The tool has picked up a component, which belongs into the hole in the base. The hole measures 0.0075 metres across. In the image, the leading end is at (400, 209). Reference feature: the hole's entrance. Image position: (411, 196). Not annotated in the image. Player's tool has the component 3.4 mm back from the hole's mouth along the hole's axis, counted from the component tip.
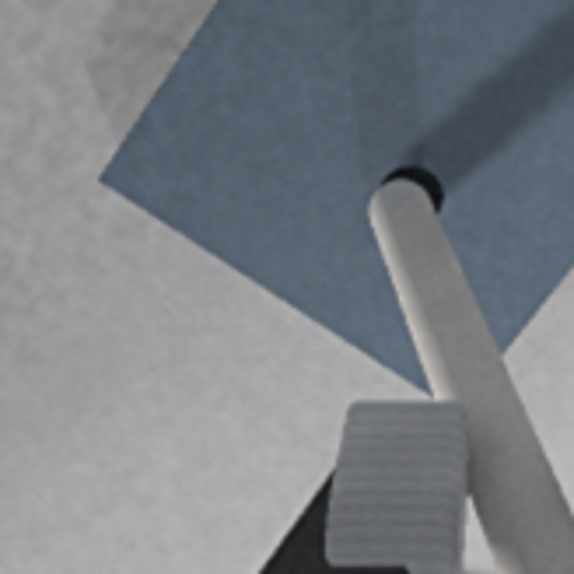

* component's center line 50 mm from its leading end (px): (474, 393)
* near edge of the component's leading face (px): (405, 180)
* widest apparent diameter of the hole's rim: 66 px
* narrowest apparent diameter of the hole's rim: 61 px
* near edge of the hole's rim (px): (416, 165)
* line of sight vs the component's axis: 21°
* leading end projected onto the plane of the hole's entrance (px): (402, 199)
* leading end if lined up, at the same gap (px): (409, 206)

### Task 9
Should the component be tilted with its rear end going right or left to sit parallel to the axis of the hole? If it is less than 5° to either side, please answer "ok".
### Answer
left

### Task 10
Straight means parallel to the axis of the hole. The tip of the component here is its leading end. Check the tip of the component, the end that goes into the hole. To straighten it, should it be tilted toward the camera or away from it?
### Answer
Toward the camera

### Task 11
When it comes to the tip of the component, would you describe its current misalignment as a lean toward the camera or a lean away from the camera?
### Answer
Away

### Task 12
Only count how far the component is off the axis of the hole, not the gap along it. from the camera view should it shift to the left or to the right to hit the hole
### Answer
to the right

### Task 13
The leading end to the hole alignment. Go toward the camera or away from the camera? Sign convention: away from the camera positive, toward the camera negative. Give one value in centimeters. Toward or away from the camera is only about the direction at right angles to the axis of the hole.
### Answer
-0.06
